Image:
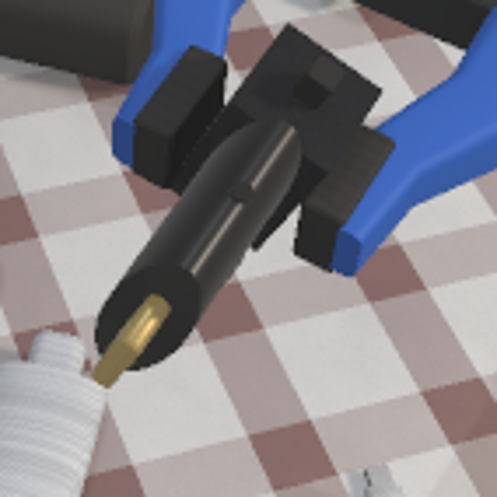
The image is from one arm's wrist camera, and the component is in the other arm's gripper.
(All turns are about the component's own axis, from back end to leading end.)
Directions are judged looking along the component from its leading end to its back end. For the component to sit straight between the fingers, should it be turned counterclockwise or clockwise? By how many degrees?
18 degrees counterclockwise
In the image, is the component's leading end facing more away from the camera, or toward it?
Toward
